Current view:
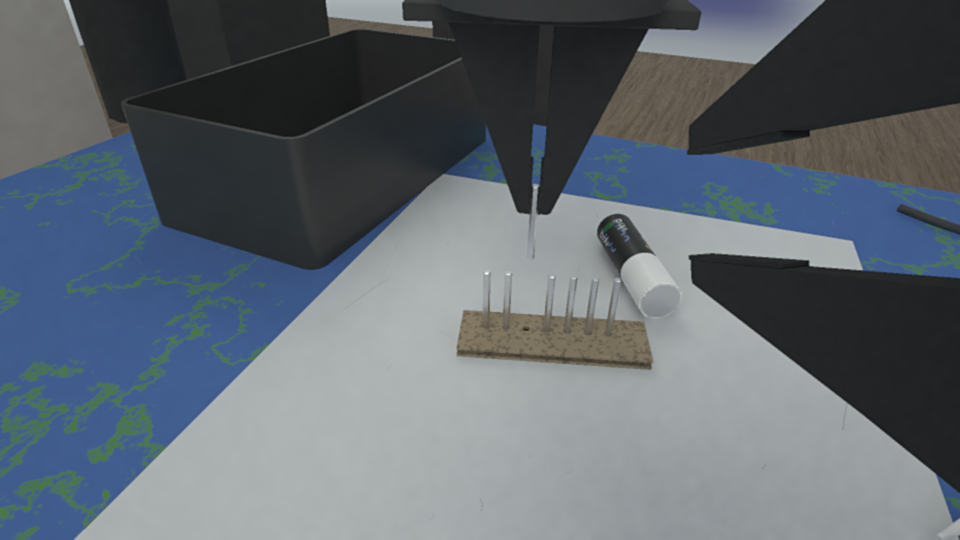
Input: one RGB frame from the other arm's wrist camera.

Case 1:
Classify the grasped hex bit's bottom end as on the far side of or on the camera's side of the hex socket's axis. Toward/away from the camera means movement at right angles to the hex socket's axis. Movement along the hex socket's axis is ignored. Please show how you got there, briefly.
Tip at [530, 258], hex socket at [526, 328]
Gap along the axis ≈ 37.1 mm
Pushed straight in, it lands at [525, 325]
Its miss has a component of 2.6 px away from the camera
Scale that way ≈ 1.37 px/mm
Offset = 2.6 / 1.37 = 1.9 mm
=> Far side

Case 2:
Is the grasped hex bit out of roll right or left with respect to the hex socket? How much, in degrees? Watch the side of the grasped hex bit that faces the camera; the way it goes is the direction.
Hard to tell from this view: probably between 24° left and 27° right. I'd look again from closer, or from another side.

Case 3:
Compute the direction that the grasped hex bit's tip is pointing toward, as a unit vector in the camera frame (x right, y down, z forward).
[-0.01, 0.83, 0.56]

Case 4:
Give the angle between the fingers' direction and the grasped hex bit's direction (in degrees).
0°
